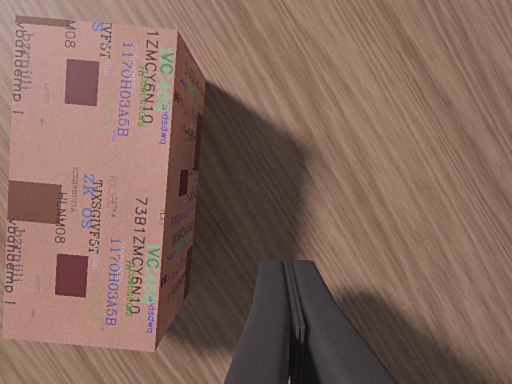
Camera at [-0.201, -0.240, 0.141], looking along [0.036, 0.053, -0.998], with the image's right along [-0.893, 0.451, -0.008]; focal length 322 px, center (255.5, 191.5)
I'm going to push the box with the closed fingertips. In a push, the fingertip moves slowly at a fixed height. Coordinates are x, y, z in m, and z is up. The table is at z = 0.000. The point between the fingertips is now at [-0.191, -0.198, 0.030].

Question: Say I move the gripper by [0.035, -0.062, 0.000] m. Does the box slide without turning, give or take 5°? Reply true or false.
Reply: true

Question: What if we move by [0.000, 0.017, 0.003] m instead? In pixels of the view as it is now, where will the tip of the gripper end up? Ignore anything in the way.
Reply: [309, 338]

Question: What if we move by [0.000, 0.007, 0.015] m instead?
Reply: [301, 330]
